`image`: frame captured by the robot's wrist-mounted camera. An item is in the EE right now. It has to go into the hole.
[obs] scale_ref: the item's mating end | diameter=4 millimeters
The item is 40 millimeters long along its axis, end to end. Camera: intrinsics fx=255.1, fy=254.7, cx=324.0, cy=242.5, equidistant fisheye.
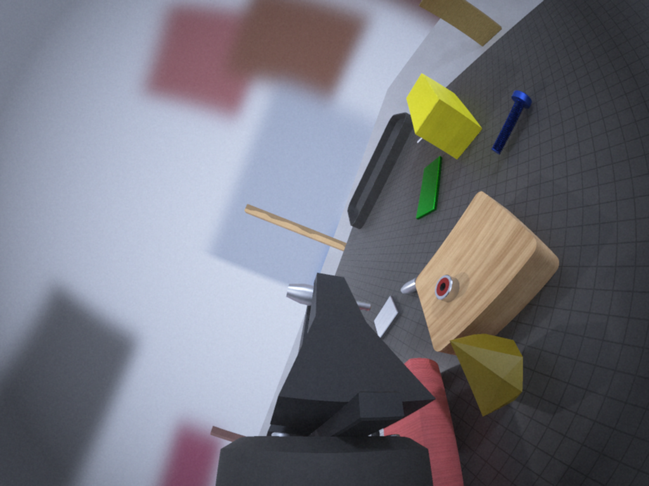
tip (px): (370, 307)
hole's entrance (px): (442, 286)
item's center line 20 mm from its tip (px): (329, 299)
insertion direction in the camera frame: [0.92, 0.36, 0.15]
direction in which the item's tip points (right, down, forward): [0.97, 0.23, 0.08]
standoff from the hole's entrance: 36 mm
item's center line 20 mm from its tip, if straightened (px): (332, 294)
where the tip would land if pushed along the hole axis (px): (426, 325)

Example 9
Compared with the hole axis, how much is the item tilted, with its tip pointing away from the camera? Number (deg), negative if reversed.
-5

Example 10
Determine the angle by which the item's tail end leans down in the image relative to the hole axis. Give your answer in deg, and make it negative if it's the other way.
8

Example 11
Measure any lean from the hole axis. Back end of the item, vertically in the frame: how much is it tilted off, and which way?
8°, down

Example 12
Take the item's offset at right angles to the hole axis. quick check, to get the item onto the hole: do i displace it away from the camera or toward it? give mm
toward the camera, 2 mm

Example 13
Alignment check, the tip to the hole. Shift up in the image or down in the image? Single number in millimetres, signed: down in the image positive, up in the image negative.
-22
